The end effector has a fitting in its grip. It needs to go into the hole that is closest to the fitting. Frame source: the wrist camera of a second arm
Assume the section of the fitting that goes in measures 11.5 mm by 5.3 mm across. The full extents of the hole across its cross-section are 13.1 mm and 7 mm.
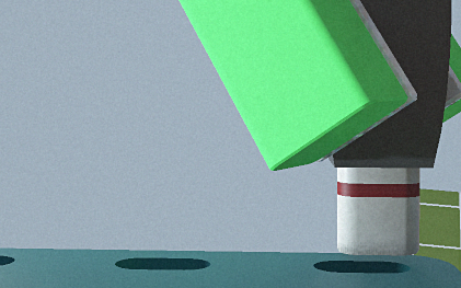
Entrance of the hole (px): (361,266)
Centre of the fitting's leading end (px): (378,251)
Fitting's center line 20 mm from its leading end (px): (379,109)
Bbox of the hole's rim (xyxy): [313, 260, 410, 273]
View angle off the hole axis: 77°
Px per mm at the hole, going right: 7.4
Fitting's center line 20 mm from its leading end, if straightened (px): (379,109)
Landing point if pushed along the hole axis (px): (377,260)

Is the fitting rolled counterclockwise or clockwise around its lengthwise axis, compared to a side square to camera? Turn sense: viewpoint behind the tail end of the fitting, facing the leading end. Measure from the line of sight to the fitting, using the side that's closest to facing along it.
Counterclockwise

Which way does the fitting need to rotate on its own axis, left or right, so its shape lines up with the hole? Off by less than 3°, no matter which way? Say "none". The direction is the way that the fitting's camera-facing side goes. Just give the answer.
none

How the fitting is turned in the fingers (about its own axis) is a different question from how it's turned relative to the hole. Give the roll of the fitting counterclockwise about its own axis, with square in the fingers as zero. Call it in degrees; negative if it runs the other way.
31

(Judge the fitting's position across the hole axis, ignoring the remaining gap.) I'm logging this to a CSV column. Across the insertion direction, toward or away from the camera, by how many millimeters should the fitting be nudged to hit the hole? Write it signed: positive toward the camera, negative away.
4.4

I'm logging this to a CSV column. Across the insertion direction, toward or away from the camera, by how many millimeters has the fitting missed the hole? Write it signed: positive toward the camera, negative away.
-4.4
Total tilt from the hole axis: 0°
